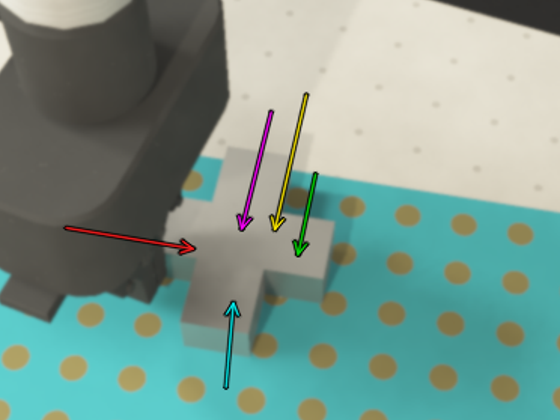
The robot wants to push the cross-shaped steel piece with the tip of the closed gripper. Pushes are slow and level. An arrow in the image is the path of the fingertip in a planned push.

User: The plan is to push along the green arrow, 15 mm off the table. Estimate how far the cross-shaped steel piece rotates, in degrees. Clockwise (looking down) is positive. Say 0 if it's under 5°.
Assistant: 23
